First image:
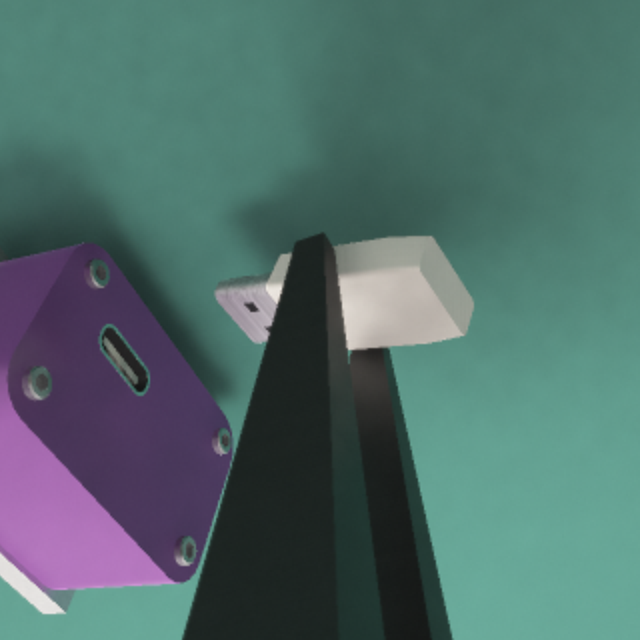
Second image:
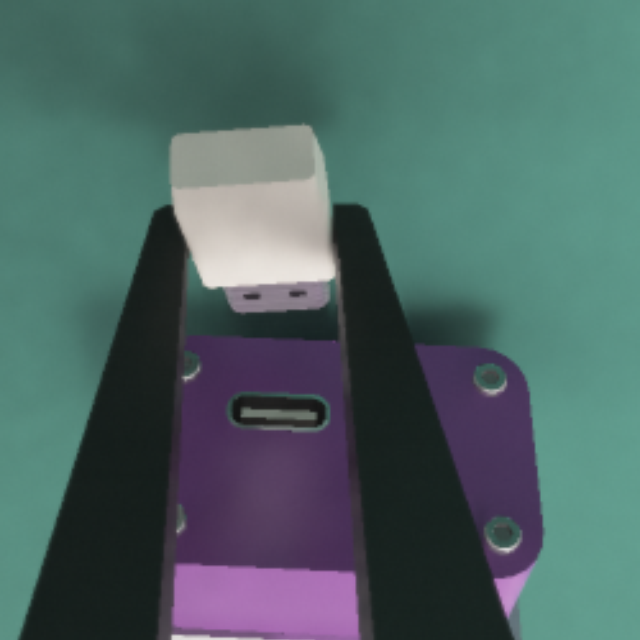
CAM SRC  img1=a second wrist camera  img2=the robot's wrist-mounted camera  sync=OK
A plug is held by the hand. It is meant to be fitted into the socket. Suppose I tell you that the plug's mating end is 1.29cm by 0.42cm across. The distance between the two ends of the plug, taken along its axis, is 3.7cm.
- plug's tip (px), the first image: (239, 311)
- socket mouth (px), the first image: (125, 360)
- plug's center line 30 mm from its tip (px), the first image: (402, 292)
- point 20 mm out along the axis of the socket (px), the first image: (233, 342)
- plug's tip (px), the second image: (279, 296)
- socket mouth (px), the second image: (278, 411)
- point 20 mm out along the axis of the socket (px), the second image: (280, 336)
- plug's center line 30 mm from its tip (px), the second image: (250, 189)
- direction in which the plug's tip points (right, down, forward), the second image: [0.11, 0.47, 0.87]
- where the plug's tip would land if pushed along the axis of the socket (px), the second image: (277, 370)
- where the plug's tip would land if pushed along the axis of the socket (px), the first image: (137, 330)
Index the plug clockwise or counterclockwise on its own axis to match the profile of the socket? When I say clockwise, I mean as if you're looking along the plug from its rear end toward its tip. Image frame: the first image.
clockwise
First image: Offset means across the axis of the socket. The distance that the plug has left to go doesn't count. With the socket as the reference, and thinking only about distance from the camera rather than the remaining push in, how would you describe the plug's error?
Further from the camera than the target
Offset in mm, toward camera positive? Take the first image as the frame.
-4.4 mm
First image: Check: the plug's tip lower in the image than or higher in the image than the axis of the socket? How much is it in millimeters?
higher, 4.5 mm
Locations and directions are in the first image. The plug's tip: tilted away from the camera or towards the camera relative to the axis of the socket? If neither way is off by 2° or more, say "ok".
away
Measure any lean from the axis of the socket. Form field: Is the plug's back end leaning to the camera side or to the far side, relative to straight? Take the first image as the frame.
The back end leans 12° to the camera side.
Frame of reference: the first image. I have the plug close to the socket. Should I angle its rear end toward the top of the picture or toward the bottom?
Top
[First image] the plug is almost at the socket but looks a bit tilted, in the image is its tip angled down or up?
its tip is angled up.
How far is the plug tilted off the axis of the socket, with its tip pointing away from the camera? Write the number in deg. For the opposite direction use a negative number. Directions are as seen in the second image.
11
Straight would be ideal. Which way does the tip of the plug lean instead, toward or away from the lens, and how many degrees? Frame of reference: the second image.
Away from the lens, 11°
